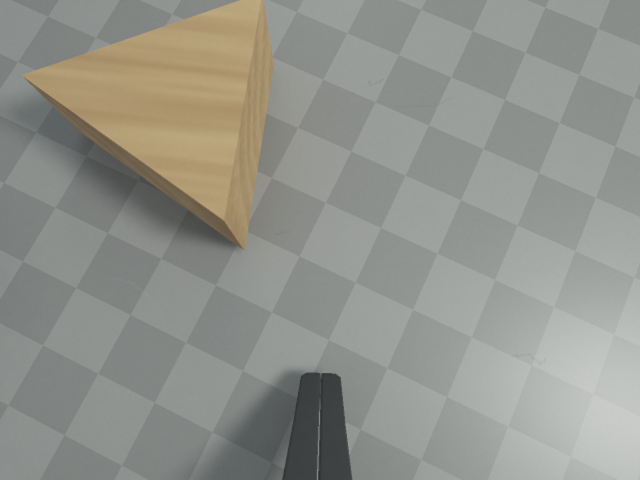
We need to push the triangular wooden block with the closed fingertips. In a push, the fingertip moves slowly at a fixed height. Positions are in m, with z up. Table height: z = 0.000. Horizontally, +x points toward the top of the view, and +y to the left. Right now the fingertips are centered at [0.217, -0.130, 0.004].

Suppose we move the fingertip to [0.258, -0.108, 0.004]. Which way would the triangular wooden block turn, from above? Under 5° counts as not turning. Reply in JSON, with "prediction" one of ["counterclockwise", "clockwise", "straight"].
{"prediction": "straight"}
